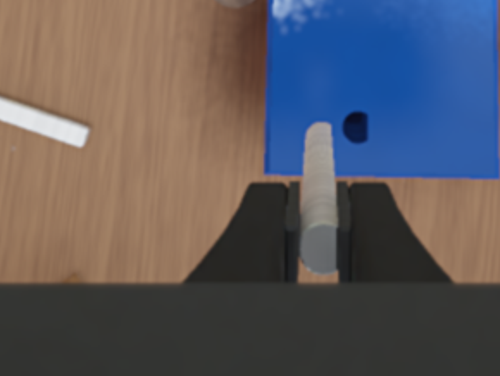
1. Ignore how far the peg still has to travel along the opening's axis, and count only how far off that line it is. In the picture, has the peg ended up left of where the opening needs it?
Yes
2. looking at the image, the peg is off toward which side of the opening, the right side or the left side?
the left side
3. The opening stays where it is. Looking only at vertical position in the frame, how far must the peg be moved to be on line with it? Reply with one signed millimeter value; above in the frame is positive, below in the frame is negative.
-2.7 mm
